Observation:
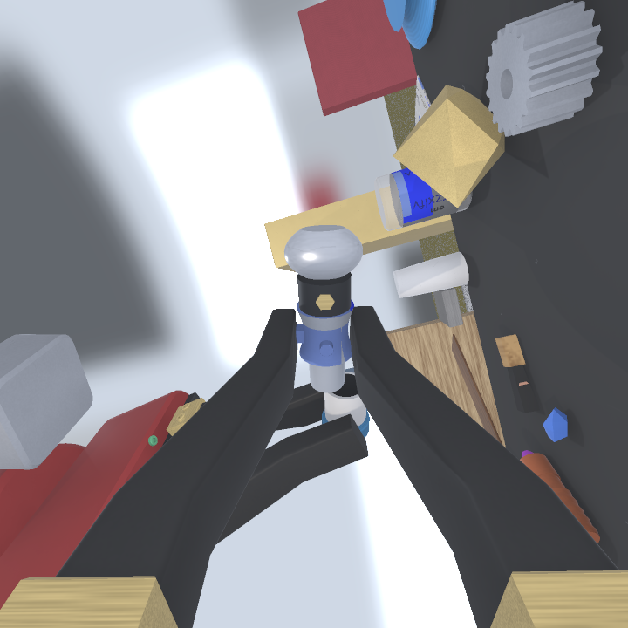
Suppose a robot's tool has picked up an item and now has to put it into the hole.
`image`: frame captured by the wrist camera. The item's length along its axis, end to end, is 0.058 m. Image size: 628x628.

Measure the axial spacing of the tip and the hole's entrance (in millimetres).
5.5 mm

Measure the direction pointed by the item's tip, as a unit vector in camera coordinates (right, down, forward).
[0.04, 0.89, 0.46]

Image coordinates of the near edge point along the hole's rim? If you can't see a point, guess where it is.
(346, 396)

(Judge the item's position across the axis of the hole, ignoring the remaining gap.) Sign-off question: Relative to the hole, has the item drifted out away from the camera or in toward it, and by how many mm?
In toward the camera, 5.2 mm

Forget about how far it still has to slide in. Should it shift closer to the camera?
No

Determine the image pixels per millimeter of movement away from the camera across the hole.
1.6

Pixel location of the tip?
(327, 382)

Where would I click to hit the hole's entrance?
(345, 384)

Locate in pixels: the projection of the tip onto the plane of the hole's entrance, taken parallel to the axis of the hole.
(327, 393)

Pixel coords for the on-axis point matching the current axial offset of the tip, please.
(345, 373)
